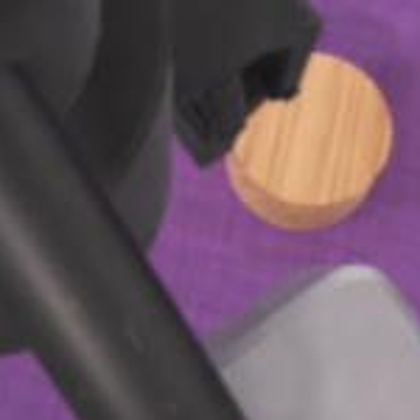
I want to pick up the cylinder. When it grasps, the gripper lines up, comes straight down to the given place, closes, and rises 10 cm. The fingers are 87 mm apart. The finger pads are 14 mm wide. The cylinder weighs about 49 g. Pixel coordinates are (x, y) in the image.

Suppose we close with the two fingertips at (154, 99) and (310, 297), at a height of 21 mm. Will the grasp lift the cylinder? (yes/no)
no
